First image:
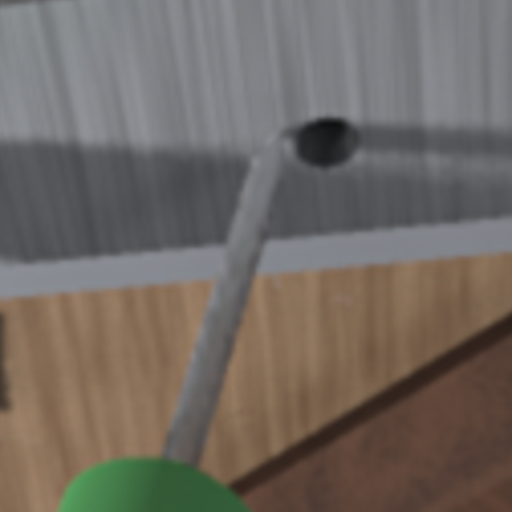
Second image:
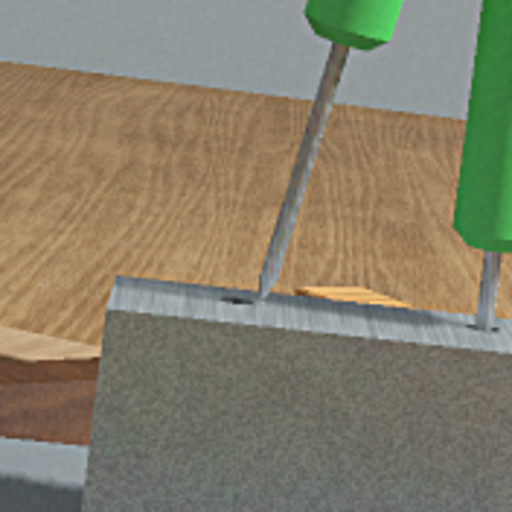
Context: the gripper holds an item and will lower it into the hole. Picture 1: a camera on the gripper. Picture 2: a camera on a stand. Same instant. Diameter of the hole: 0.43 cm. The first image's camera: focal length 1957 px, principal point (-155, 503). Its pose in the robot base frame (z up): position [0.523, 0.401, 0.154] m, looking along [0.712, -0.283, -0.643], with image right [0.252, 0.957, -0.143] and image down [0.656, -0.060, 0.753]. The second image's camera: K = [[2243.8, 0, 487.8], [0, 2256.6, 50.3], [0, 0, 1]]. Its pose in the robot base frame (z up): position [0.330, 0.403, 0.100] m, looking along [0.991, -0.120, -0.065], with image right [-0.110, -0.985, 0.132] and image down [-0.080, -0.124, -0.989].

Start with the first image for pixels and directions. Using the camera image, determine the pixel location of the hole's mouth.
(326, 142)
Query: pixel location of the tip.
(278, 134)
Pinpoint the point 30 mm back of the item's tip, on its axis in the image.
(183, 450)
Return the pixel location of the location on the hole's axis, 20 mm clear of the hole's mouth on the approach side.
(331, 353)
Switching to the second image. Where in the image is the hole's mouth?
(235, 300)
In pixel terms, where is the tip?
(260, 303)
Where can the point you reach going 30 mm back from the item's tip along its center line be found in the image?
(332, 73)
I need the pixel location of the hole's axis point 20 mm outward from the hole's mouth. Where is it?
(255, 141)
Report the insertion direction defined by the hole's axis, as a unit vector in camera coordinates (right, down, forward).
[-0.13, 0.99, 0.06]
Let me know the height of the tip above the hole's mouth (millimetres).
0.2 mm
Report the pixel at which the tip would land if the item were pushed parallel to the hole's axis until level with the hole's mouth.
(260, 305)
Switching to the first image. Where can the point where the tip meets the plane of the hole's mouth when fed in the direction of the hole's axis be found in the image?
(278, 132)
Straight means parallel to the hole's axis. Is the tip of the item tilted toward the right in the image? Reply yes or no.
yes
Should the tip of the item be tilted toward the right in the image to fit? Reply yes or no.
no
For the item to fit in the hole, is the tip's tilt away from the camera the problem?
Yes
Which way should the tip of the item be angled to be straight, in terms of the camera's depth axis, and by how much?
Toward the camera, 2°
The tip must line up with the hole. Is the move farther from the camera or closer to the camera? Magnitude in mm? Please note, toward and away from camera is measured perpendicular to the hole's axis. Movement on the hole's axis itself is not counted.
farther, 1.0 mm
